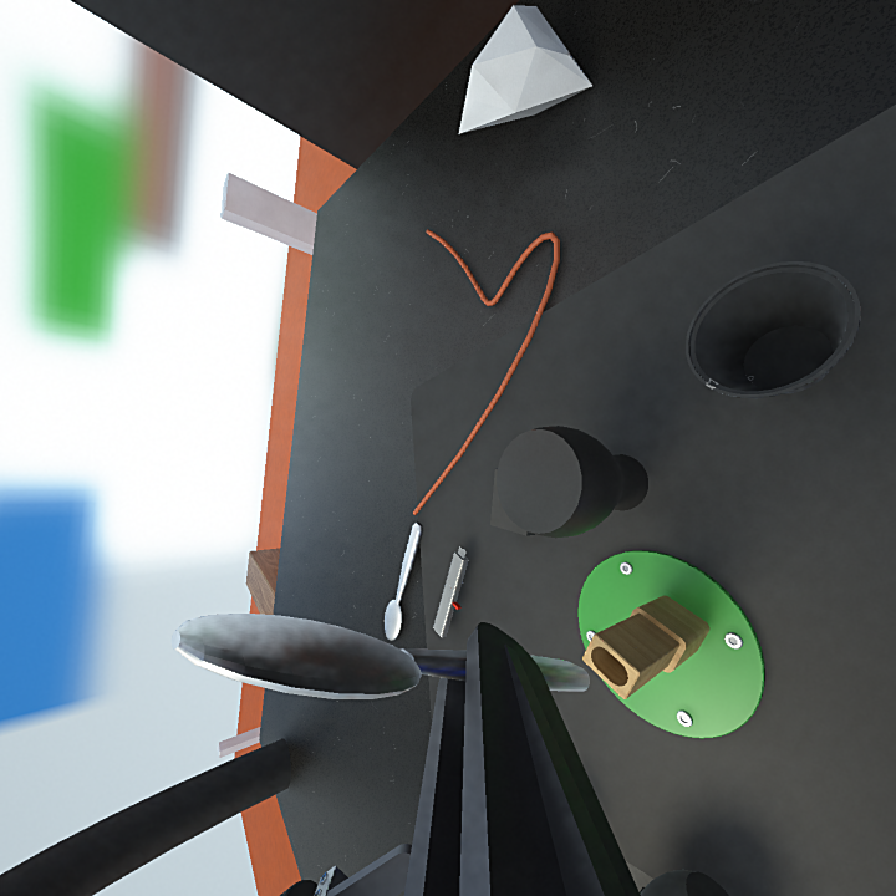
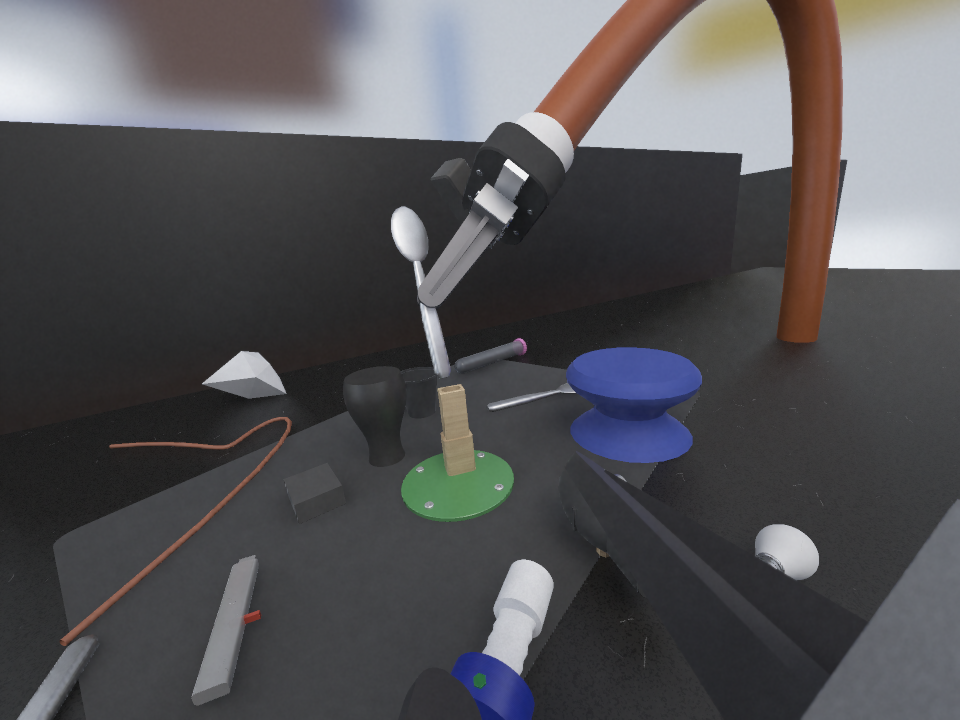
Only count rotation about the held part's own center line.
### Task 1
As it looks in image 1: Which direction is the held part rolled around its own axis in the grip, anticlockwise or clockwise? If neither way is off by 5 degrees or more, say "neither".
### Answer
Anticlockwise

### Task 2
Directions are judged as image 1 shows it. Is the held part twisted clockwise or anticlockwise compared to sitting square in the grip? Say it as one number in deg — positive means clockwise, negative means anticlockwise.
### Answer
-23

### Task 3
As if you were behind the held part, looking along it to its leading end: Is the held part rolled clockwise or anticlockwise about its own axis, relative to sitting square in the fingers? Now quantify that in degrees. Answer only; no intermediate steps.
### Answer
Anticlockwise, 23 degrees
